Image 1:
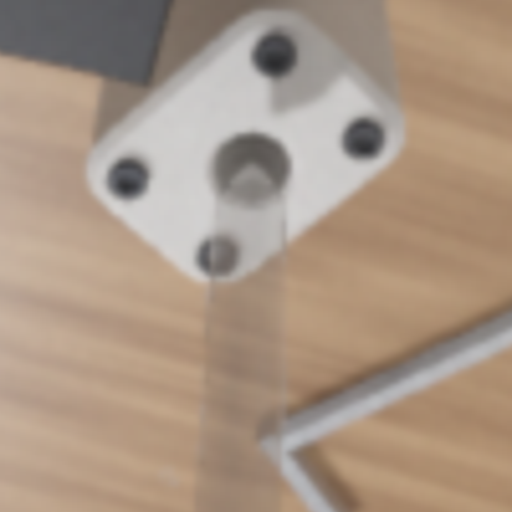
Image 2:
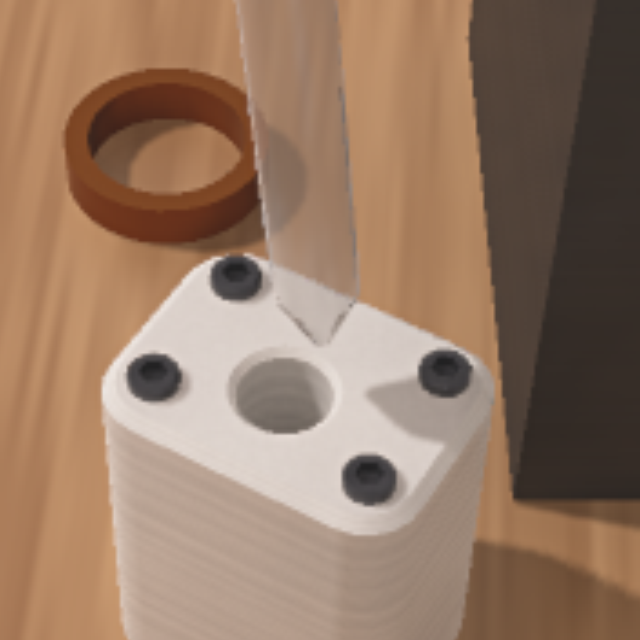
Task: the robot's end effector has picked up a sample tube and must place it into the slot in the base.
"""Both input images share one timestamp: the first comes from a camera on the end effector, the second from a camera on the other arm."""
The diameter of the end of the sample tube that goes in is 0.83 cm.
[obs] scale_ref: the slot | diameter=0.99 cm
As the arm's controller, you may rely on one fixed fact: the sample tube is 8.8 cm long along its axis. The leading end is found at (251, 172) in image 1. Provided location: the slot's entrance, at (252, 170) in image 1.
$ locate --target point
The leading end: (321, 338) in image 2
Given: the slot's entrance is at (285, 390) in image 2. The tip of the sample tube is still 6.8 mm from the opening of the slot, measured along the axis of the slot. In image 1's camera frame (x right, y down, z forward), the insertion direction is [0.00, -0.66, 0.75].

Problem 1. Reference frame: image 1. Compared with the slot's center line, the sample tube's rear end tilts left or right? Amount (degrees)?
1° left

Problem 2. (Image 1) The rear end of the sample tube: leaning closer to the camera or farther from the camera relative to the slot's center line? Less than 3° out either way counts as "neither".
farther

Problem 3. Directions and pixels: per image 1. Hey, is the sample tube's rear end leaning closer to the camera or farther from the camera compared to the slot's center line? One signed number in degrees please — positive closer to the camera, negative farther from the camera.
-5

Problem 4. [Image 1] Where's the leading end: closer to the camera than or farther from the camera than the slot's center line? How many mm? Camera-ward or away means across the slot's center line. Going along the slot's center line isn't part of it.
4 mm closer

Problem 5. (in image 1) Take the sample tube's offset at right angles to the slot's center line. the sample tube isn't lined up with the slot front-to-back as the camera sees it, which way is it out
forward, toward the camera
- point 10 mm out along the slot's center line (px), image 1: (252, 212)
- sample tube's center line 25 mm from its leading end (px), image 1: (246, 306)
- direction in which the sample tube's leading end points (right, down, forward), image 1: [0.02, -0.72, 0.69]
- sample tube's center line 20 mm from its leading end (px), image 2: (307, 196)
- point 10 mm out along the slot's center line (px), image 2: (286, 325)
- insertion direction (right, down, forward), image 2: [-0.06, 0.61, 0.79]
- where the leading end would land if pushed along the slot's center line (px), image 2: (320, 382)
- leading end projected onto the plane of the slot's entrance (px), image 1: (251, 144)
